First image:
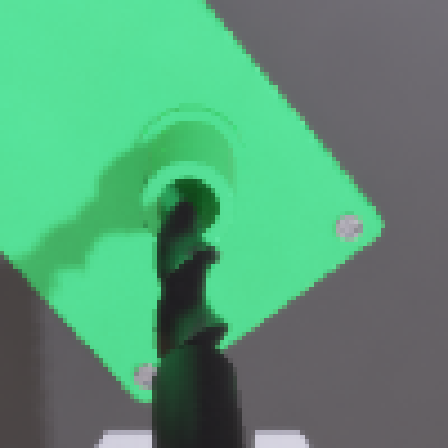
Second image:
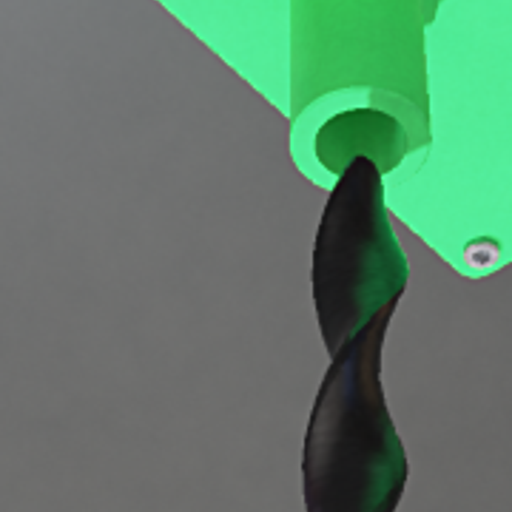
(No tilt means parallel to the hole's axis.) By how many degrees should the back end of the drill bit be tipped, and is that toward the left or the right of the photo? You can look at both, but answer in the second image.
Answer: 3°, toward the right.
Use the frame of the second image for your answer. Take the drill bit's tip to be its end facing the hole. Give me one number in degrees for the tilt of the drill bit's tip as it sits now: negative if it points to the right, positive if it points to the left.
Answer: -3°
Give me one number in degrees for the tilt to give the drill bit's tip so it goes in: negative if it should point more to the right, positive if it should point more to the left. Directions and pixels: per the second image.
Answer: +3°
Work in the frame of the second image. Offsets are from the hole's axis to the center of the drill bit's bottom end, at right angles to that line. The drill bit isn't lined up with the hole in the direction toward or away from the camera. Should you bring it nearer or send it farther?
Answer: Farther
